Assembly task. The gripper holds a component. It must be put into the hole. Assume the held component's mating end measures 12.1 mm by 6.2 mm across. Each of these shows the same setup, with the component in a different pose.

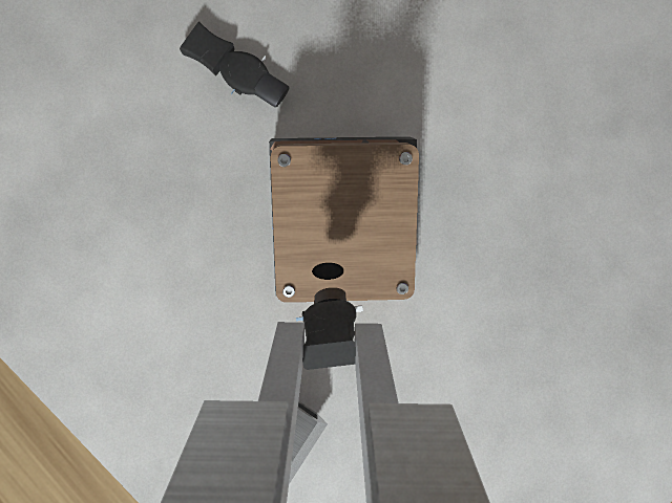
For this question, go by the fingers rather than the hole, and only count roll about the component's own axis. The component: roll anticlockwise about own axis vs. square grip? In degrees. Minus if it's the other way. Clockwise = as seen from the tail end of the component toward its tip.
8
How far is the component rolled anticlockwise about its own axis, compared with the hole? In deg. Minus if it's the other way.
7
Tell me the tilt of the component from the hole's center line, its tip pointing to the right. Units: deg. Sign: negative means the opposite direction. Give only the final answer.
3
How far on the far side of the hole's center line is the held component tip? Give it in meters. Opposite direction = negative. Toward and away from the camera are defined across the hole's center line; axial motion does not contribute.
0.002
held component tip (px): (330, 294)
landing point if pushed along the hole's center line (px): (328, 274)

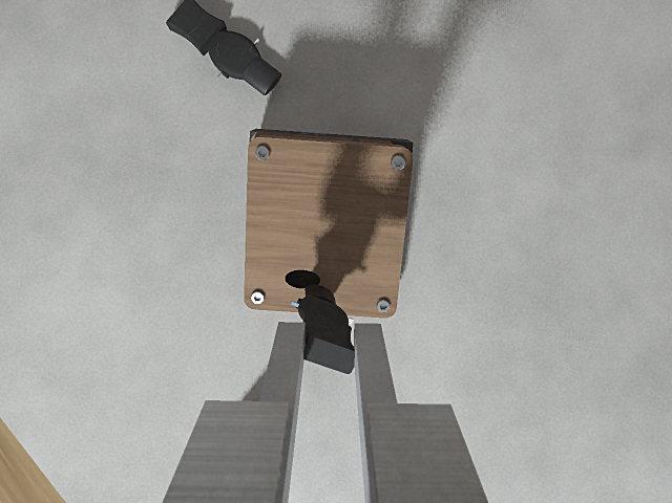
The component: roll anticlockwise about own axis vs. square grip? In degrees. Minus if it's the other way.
-22
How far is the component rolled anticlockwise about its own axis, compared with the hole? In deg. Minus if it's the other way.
-19
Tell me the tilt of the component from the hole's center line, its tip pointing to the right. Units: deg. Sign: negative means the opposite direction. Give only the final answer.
-5
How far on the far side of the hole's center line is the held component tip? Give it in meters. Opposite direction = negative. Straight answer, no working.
0.004
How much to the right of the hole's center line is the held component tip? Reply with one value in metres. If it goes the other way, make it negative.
0.007
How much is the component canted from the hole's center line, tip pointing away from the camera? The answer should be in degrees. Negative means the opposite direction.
-1
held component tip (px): (319, 292)
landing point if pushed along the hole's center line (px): (319, 290)

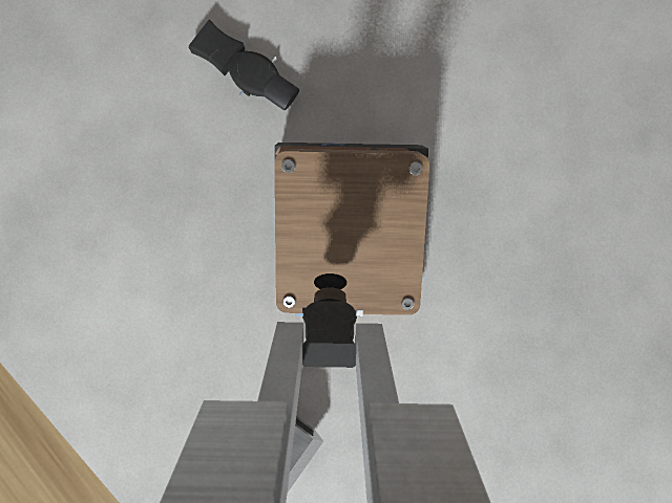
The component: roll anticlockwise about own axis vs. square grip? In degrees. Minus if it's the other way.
0
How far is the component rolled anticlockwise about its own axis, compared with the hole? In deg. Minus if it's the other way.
0
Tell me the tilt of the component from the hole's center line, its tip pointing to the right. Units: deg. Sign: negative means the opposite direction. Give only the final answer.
0
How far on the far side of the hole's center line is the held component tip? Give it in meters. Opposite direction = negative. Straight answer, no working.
0.000
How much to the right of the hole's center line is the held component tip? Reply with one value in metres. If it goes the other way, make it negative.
0.000
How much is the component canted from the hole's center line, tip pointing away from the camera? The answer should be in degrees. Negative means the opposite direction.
0
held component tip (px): (330, 294)
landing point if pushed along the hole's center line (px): (330, 282)

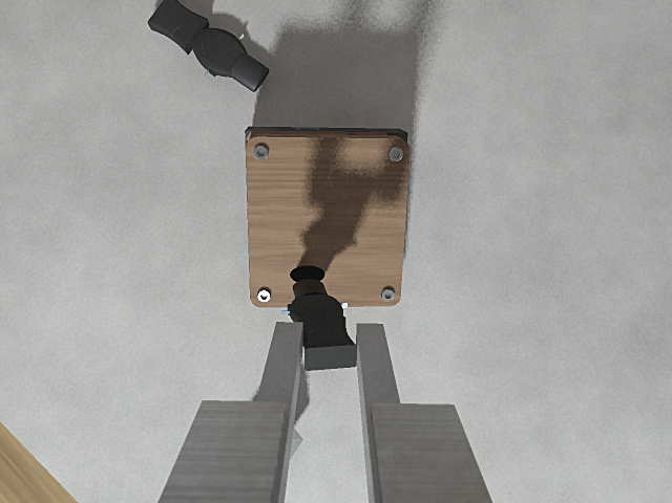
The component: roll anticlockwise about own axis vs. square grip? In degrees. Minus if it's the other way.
0
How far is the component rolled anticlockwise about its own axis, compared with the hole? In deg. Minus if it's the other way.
0
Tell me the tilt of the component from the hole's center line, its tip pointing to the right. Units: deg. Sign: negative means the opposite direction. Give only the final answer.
-6
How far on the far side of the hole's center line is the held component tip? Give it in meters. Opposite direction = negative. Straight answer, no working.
0.002
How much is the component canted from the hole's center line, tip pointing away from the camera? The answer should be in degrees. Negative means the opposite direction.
-4
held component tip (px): (308, 286)
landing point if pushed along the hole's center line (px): (307, 280)

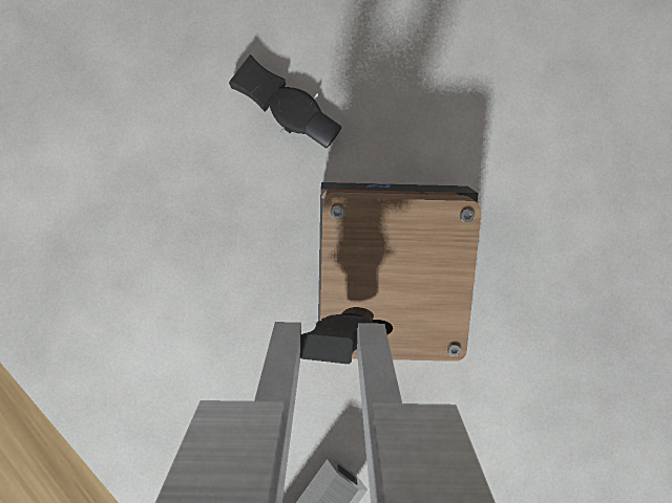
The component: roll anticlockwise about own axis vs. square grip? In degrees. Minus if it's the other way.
-1
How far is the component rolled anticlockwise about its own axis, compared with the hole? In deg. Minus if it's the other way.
0
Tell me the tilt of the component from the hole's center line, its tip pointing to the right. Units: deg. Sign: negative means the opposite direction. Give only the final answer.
12
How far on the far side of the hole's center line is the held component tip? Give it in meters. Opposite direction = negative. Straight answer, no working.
-0.010
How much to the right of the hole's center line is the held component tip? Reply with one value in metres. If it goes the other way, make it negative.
-0.006
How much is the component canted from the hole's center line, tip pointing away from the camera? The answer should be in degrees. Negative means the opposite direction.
13
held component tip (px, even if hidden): (358, 314)
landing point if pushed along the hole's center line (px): (357, 307)

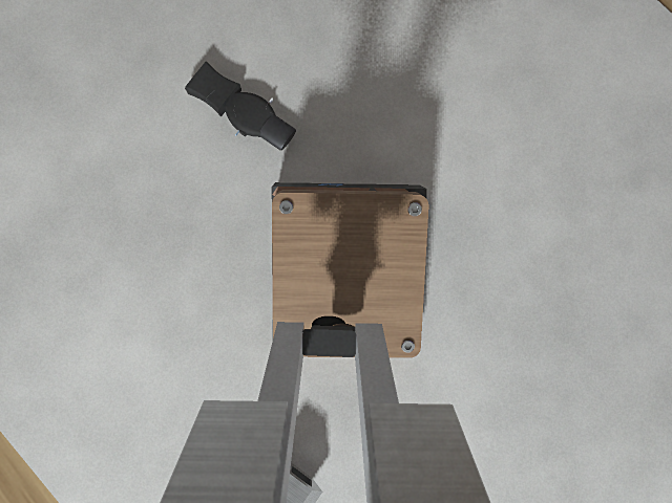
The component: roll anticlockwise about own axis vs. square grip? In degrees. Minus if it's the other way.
-1
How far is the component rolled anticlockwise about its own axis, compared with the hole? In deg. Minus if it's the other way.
0
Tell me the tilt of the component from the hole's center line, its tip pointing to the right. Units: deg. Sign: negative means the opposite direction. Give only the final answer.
6
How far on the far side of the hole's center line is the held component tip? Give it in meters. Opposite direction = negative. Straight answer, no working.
0.000
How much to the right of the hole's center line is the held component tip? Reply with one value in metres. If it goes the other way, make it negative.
0.005
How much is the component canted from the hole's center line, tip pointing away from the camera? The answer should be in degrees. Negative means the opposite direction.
17
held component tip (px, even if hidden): (343, 331)
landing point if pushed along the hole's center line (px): (342, 324)
